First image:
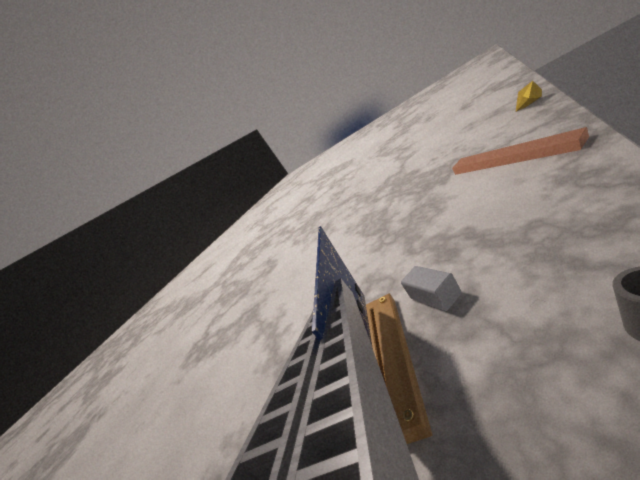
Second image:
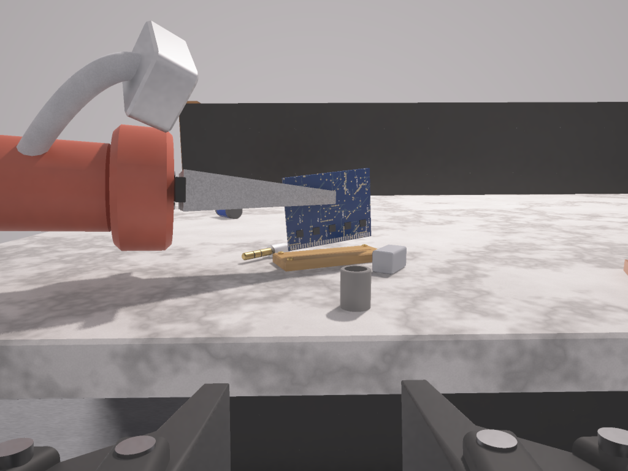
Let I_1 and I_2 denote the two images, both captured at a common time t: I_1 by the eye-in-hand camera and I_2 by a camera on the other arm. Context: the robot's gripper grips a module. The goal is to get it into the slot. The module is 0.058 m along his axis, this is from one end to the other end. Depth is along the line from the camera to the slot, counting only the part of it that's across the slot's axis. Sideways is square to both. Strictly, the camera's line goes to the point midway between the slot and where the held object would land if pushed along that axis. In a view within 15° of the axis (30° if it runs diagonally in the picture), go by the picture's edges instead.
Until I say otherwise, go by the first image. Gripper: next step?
Tilt the module's upper end 2.5° left and 7.1° away from the camera, pivoting on its bottom. Then slide it straight in.
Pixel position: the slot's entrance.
(378,352)
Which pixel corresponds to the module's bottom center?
(370,342)
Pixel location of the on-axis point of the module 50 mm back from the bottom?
(325,278)
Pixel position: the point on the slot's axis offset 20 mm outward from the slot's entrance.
(359,328)
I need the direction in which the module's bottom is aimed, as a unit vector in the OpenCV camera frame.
[0.47, 0.75, 0.47]
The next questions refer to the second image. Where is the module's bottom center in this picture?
(331,243)
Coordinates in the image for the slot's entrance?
(331,253)
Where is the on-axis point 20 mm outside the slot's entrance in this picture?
(331,229)
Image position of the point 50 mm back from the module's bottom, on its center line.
(327,182)
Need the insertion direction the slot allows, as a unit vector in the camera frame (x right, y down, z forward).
[0.01, 0.99, 0.17]
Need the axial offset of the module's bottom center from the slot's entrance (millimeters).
8 mm
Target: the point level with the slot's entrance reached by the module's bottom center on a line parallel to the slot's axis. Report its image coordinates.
(331,253)
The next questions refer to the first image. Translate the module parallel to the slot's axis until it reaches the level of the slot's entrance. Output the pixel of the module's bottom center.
(378,352)
